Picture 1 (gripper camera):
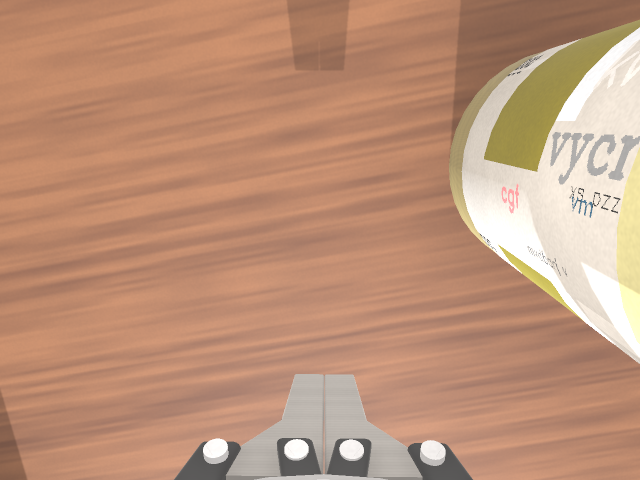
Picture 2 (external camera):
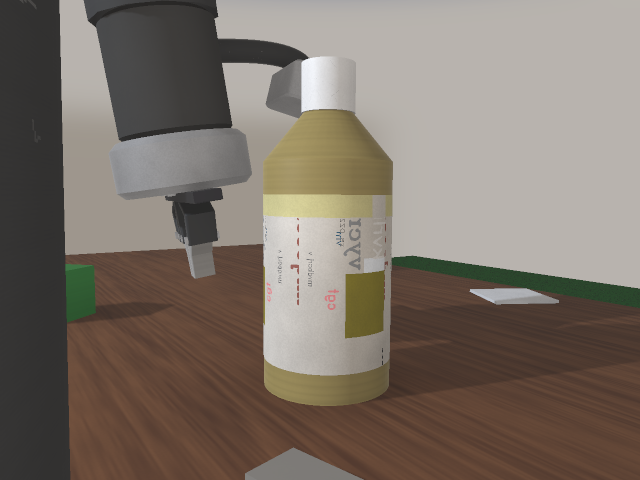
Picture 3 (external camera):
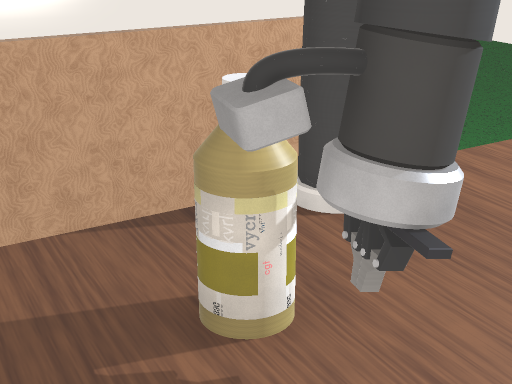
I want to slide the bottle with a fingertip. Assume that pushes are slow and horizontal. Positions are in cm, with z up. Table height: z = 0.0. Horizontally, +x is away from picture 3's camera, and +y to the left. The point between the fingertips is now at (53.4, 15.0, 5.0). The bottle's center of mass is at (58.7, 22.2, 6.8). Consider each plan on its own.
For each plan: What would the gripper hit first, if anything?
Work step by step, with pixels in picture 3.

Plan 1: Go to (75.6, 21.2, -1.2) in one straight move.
Path of the gripper's tip: (364, 286) to (260, 229)
Height above the table: 5.0 cm to -1.2 cm
After 3.4 cm, the body of the gripper hits the bottle at (249, 91).
Answer: The bottle

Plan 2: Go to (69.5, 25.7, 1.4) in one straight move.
Path of the gripper's tip: (364, 286) to (207, 230)
Height above the table: 5.0 cm to 1.4 cm
After 2.7 cm, the body of the gripper hits the bottle at (293, 176).
Answer: The bottle
